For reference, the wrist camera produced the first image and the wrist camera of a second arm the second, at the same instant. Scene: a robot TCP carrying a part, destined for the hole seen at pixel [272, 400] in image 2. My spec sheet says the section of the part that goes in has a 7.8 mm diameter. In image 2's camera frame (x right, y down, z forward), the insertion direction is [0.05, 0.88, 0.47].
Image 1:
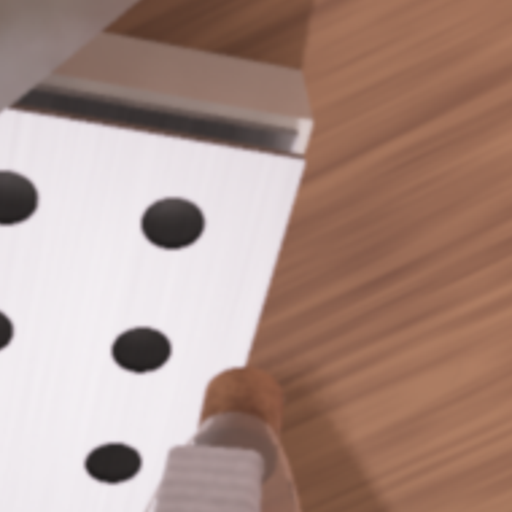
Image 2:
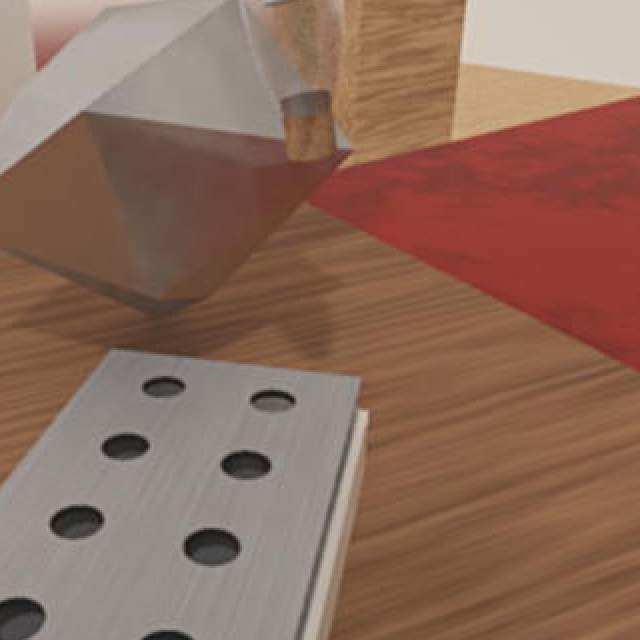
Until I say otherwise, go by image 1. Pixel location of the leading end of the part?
[244, 396]
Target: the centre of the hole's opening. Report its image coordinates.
[173, 223]
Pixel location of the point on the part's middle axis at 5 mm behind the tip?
[238, 430]
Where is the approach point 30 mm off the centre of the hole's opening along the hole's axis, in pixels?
[180, 377]
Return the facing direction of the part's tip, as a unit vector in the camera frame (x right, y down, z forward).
[-0.01, -0.53, 0.85]
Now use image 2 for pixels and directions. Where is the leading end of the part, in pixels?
[312, 154]
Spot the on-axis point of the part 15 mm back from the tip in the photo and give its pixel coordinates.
[299, 59]
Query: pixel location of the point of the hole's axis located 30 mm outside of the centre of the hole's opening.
[275, 241]
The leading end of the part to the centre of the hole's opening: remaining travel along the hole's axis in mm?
42.1 mm
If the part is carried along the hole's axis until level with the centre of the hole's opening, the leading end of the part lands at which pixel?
[304, 380]
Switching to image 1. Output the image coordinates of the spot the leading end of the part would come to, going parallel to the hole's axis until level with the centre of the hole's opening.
[219, 172]
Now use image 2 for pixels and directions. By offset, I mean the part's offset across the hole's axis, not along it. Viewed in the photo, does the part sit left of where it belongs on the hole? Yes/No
No
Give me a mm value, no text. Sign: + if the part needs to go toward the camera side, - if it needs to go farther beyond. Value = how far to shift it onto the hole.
7.6
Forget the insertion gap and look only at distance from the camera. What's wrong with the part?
Too far from the camera.
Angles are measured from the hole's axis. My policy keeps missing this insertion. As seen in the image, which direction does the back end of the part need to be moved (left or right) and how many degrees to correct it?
Right, 10 degrees
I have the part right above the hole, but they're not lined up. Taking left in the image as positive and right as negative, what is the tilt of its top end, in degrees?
10°
